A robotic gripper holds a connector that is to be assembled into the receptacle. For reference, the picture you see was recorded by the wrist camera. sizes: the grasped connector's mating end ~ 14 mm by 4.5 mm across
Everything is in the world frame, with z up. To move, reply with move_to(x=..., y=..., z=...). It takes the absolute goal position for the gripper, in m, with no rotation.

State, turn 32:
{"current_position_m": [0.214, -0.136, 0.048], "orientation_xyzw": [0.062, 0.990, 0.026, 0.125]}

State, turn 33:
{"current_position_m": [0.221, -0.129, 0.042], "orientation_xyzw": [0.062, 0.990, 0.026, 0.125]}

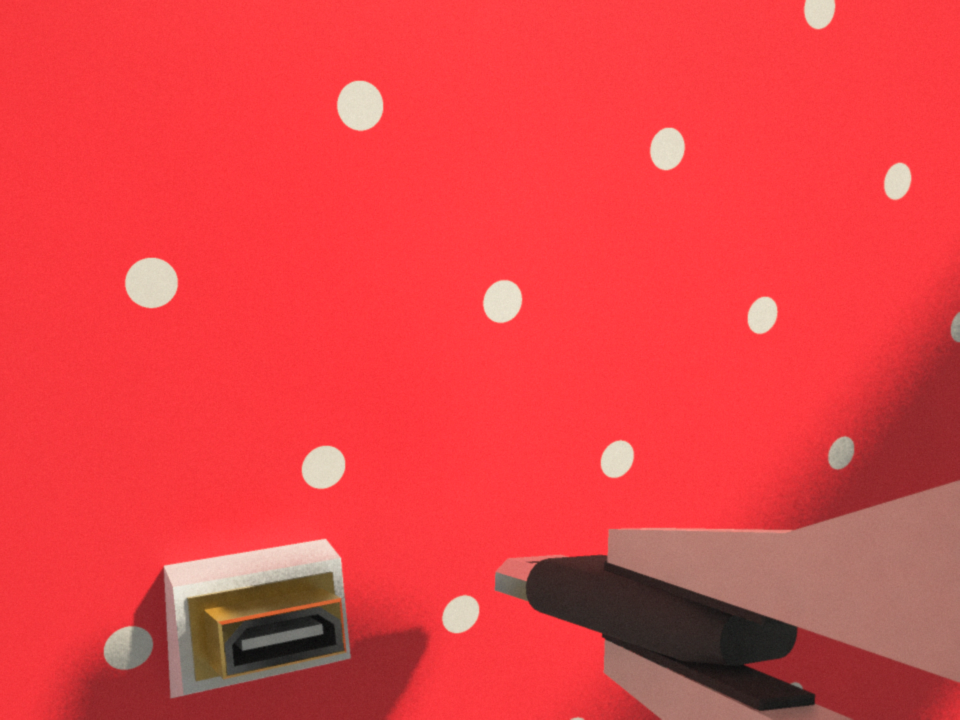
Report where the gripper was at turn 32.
[0.214, -0.136, 0.048]

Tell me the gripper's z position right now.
0.042
